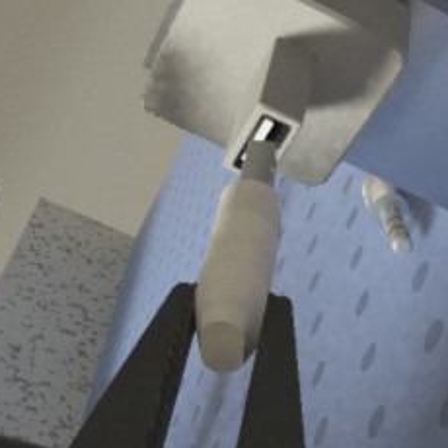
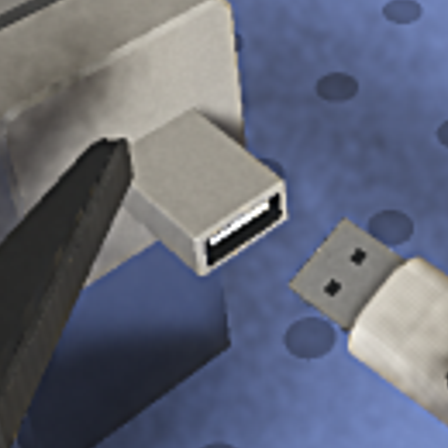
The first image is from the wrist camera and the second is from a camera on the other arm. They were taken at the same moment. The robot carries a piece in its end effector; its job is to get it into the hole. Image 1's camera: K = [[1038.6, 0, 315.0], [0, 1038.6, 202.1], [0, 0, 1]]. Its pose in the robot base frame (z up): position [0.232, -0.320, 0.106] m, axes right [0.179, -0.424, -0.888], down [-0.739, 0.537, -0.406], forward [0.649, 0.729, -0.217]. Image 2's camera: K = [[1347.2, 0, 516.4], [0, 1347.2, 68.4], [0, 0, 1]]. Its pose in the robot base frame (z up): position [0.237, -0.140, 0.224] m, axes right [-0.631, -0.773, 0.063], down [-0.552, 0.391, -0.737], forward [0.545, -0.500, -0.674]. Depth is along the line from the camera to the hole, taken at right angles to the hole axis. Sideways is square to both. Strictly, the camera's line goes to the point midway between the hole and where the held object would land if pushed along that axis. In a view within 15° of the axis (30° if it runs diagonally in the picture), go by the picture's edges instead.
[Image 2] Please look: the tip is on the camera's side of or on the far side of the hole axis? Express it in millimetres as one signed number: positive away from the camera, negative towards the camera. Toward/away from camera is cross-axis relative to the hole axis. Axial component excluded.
1.9
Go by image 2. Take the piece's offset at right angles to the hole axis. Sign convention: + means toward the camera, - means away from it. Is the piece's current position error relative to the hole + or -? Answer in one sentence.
The error is -.
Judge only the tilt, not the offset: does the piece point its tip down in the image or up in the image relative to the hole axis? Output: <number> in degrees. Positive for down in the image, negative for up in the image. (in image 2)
3
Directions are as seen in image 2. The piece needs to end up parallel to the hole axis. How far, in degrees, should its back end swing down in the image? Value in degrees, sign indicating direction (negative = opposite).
3
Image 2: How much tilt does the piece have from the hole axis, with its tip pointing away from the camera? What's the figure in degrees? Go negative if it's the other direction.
-1
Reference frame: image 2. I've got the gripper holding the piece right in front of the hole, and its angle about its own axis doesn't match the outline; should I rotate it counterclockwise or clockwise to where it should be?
Rotate it 22° clockwise.
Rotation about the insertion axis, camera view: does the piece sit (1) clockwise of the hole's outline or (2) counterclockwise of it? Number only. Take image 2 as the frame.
2
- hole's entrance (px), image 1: [261, 146]
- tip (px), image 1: [261, 171]
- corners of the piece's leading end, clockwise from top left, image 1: [249, 137], [278, 141], [273, 203], [245, 199]
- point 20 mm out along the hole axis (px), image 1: [241, 227]
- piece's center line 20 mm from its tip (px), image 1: [243, 254]
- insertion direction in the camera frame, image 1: [0.12, -0.65, 0.75]
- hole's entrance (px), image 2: [244, 229]
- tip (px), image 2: [320, 256]
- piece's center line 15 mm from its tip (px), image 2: [402, 315]
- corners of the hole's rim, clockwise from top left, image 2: [206, 242], [278, 193], [280, 217], [209, 265]
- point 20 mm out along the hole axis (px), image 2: [342, 312]
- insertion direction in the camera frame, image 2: [-0.74, -0.49, 0.47]
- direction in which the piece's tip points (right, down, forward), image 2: [-0.78, -0.46, 0.43]
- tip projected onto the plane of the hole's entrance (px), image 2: [267, 213]
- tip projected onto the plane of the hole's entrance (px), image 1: [271, 129]
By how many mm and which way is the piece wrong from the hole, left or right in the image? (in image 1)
1.0 mm right
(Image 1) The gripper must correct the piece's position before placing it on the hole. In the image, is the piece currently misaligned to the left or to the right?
To the right
